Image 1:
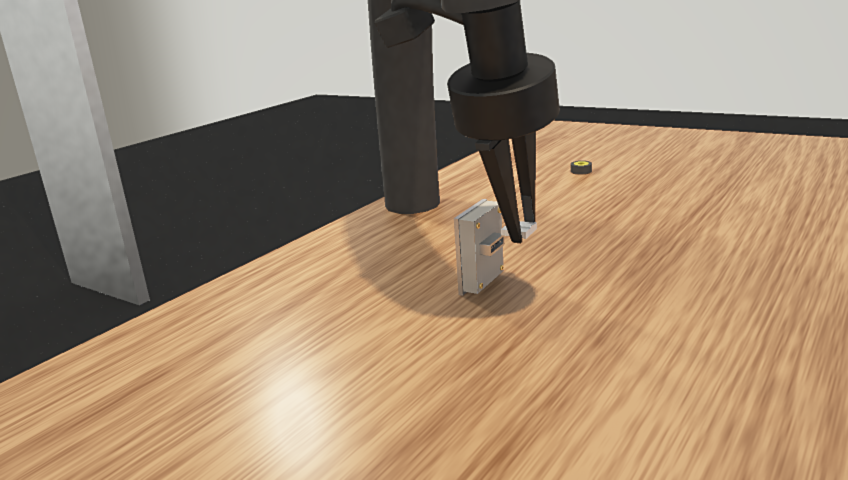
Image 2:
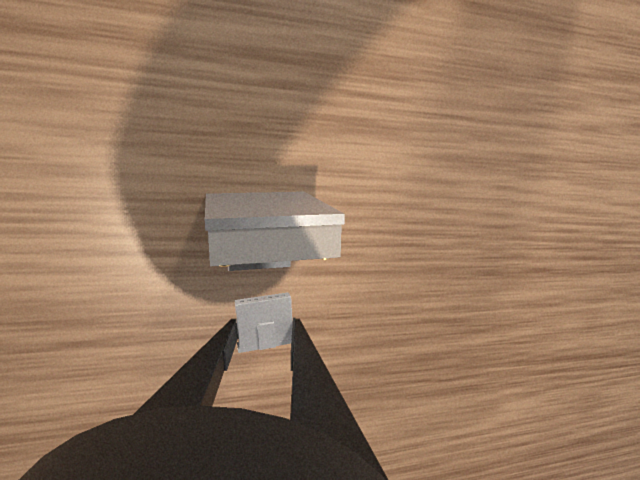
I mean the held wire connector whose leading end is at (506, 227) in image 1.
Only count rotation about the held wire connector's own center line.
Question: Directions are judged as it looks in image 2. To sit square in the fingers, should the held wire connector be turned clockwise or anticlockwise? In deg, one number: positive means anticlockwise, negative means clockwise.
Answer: -14
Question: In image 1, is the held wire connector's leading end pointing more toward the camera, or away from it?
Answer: Away
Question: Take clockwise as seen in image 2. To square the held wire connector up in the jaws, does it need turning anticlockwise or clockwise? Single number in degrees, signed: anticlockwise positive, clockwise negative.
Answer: -14
